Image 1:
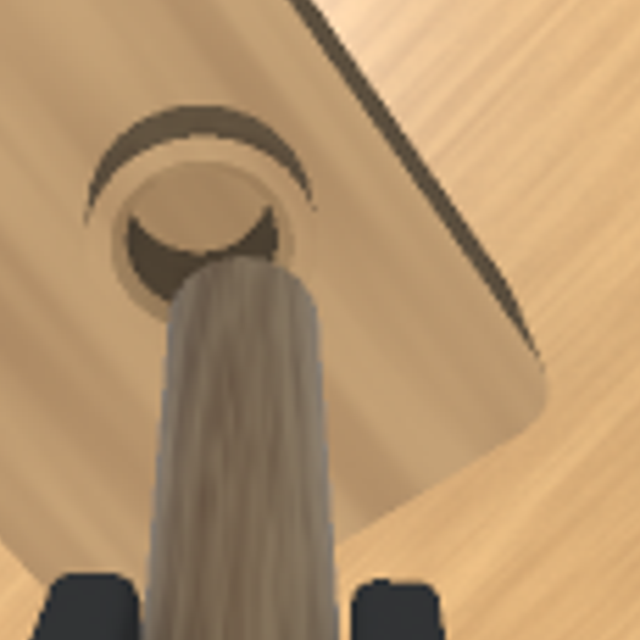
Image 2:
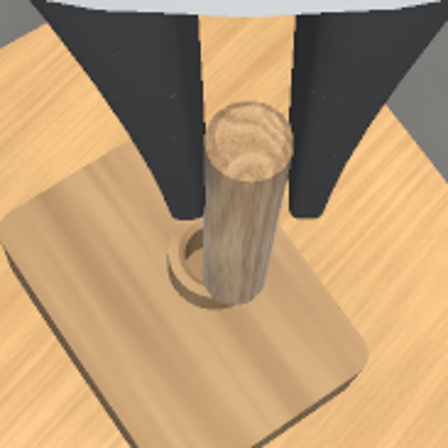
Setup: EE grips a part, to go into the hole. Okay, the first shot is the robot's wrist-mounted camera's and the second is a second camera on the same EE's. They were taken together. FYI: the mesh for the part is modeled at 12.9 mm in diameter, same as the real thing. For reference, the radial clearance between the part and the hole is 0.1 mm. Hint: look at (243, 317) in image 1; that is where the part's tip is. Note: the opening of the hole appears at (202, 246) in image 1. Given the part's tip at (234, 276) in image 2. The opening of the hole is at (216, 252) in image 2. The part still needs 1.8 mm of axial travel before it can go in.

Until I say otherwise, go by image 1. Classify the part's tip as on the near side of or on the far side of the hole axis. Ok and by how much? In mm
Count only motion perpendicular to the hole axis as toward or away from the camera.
6.2 mm to the far side
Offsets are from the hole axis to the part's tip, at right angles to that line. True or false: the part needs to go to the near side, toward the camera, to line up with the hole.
True
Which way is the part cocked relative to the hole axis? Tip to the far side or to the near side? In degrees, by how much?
1° to the near side
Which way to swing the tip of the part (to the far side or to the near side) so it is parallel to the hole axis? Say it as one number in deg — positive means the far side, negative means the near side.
1
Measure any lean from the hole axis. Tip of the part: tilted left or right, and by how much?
Right by 3°
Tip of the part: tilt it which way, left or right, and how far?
3° to the left
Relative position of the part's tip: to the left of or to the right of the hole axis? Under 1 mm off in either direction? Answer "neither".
right
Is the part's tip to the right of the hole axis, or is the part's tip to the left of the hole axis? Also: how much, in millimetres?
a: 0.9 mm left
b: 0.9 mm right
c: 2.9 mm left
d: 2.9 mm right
d
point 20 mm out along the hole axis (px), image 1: (210, 350)
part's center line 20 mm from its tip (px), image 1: (242, 434)
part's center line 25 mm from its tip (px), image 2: (238, 235)
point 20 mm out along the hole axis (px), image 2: (223, 215)
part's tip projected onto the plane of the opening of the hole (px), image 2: (233, 279)
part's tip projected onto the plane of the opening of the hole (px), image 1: (242, 308)
